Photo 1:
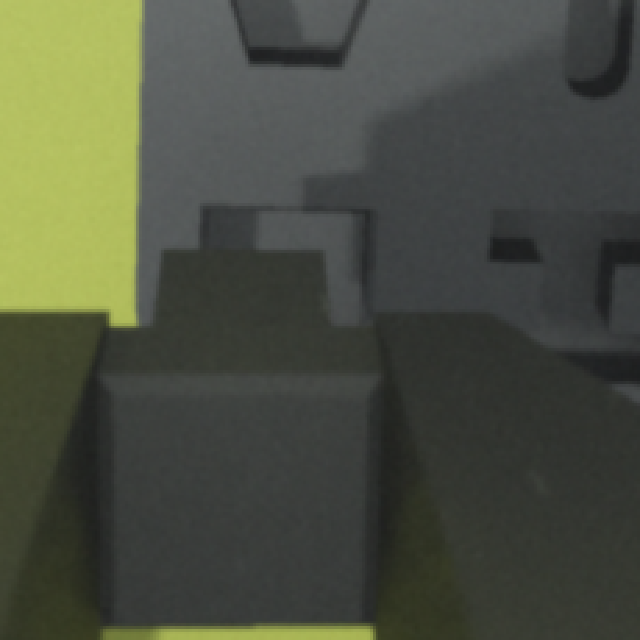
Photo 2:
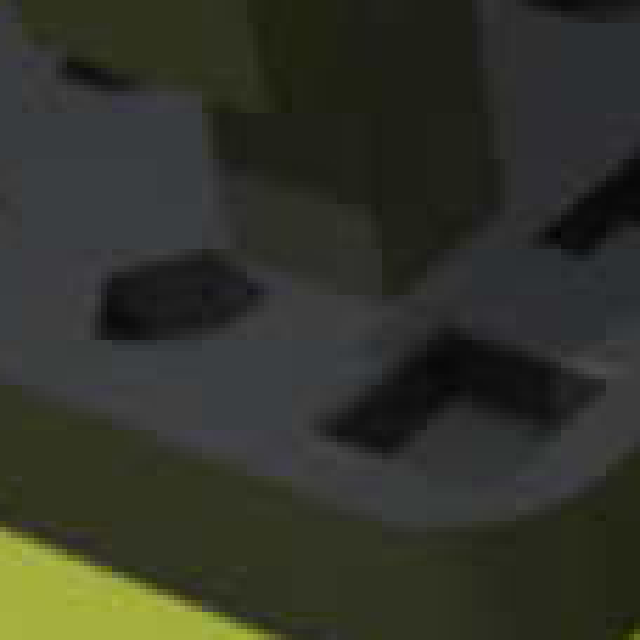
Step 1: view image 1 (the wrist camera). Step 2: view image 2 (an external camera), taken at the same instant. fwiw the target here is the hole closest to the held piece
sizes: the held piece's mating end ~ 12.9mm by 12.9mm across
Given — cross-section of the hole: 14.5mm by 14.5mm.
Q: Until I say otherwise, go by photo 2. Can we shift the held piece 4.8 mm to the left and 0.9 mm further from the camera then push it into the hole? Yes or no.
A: No. That move goes the wrong way. Shift the held piece 4.8 mm to the right and 0.9 mm further from the camera. Then slide it straight in.
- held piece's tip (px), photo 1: [242, 324]
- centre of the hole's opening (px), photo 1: [285, 290]
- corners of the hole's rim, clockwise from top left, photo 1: [207, 211], [370, 216], [361, 367], [202, 363]
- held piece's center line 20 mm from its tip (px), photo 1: [240, 436]
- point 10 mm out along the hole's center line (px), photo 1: [288, 334]
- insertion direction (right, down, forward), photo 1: [-0.06, -0.24, 0.97]
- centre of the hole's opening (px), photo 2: [466, 400]
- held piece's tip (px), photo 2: [369, 233]
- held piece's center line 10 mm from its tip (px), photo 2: [349, 102]
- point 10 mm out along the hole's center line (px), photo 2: [449, 277]
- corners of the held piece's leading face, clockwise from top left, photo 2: [232, 257], [352, 163], [505, 208], [386, 306]
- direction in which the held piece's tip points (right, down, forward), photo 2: [0.09, 0.85, 0.52]
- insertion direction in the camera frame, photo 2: [0.09, 0.85, 0.52]
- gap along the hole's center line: 14.9 mm
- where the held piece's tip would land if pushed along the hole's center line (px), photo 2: [397, 419]
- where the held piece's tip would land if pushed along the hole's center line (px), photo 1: [243, 259]

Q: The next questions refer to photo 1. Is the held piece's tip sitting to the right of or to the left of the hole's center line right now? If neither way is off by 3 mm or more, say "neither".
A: left

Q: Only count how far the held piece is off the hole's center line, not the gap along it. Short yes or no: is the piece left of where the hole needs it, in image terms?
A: Yes
